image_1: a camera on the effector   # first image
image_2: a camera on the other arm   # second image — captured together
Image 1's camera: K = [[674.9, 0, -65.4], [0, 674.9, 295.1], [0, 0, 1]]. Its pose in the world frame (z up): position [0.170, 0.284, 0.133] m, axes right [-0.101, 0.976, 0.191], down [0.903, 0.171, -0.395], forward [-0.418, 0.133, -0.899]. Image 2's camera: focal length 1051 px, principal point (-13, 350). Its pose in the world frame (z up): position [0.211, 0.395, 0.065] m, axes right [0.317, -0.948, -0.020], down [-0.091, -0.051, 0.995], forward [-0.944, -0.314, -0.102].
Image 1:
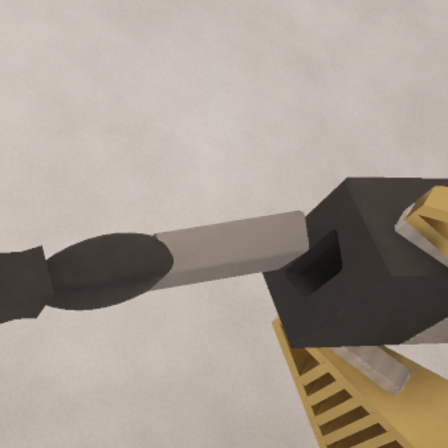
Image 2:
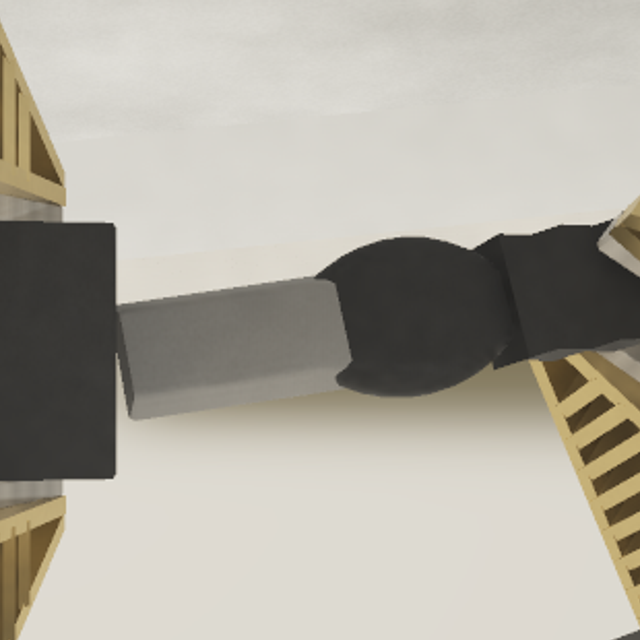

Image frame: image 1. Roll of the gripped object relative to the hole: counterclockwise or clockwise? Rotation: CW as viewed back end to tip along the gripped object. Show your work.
Across its tip, its midline runs from (281, 225) to (293, 259)
Matched to the hole, that would run from (279, 227) to (295, 258)
So it's rolled about 11° clockwise
So: clockwise
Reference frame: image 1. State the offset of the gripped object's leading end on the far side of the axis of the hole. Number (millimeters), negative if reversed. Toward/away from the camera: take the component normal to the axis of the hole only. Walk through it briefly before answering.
Image 1: tip at (287, 242), hole at (315, 267)
Image 2: tip at (122, 359), hole at (95, 350)
Let g be the gap along the axis, d the offset away from image 1's camera, and s the offset downward in image 1
s ≈ -3.8 mm
In image 1 it looks 3.7 mm out along the axis: 0.77 g + 0.64 d + 0.01 s = 3.7
In image 2 it looks 2.7 mm out along the axis: 0.97 g - 0.12 d + 0.2 s = 2.7
Solving: g = 3.7 mm, d = 1.3 mm
So: +1.3
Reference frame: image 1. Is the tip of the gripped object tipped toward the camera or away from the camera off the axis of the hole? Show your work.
If it were straight, the gripped object would be seen about 52° from end-on
It's seen about 57° from end-on
Its back end leans 57 - 52 = 5° away from the camera, so its tip points toward the camera
So: toward
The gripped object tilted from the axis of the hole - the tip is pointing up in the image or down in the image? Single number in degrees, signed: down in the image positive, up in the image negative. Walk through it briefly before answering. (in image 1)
Tip at (287, 242)
30 mm back along its center line: (98, 273)
If it were straight, that would be at (102, 243)
The difference has a component of 30.9 px down in the image
At about 6.85 px/mm, that's 30.9 / 6.85 = 4.5 mm
Its back end leans asin(4.5 / 30) = 9° that way, so its tip points up in the image
So: -9
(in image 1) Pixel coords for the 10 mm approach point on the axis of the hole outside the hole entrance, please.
(256, 268)
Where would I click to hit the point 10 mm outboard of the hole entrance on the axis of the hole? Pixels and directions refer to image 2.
(195, 350)
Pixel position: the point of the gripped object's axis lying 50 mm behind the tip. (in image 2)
(599, 288)
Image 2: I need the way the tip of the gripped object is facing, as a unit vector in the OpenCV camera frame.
[-0.99, 0.15, -0.05]
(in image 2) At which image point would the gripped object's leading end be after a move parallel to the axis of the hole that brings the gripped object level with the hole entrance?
(86, 359)
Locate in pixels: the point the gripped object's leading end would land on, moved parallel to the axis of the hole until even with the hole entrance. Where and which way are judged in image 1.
(309, 242)
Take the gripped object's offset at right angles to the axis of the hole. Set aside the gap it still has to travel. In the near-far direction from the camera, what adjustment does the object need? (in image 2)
Move it nearer the camera.
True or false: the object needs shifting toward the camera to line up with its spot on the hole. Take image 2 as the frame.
True
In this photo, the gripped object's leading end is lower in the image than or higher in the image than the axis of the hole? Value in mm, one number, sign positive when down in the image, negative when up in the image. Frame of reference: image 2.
+0.8
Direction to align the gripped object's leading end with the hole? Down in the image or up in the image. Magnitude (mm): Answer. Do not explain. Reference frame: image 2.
up, 0.8 mm
